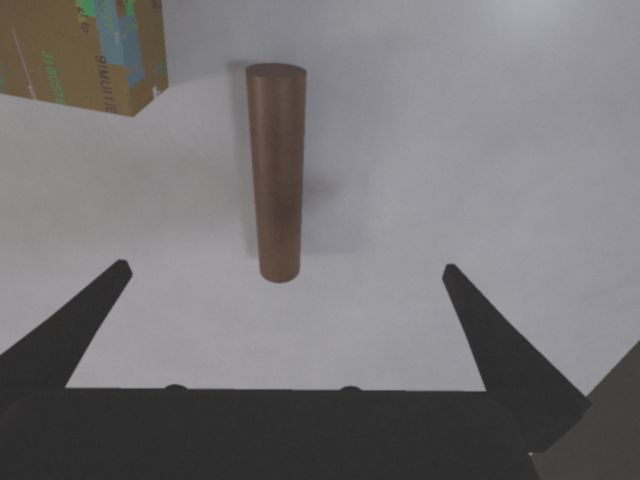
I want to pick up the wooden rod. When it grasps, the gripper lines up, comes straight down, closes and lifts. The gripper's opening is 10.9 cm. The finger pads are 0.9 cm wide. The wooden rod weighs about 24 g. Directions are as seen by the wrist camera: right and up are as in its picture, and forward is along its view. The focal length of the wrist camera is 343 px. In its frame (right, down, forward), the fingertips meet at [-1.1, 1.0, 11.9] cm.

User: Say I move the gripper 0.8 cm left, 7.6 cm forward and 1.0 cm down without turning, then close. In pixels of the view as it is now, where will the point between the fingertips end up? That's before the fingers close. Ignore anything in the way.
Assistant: [285, 275]

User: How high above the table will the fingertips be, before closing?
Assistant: 1.0 cm

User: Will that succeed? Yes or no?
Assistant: No
